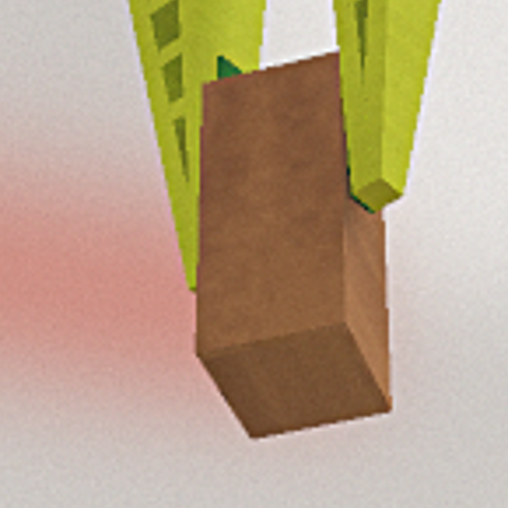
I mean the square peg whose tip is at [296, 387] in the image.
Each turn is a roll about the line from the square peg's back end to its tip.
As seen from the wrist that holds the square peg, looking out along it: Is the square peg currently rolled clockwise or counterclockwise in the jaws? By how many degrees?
22° counterclockwise
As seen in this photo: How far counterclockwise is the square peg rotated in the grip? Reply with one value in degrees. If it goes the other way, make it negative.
-22
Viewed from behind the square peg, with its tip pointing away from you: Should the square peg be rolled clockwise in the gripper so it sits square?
Yes
